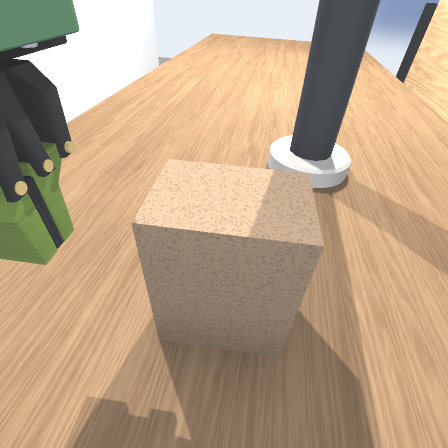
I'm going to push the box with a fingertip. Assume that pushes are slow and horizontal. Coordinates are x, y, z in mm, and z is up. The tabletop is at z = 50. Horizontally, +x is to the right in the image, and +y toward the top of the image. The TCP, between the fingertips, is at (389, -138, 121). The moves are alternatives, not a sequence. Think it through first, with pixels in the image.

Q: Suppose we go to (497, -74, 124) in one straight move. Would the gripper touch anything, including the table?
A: Path of the gripper's tip: (39, 242) to (272, 170)
Height above the table: 71 mm to 74 mm
After 42 mm, a finger hits the box at (165, 164).
Answer: Yes

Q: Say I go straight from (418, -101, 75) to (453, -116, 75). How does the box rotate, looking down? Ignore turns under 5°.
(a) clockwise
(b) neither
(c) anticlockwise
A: Center of mass: (227, 264)
Path: (143, 254) to (196, 275)
The line of the push goes through the center of mass.
That leaves almost no lever to turn it.
Answer: b

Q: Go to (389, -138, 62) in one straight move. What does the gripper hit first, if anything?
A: Path of the gripper's tip: (39, 242) to (80, 316)
Height above the table: 71 mm to 12 mm
Nothing is in the way.
Answer: Nothing
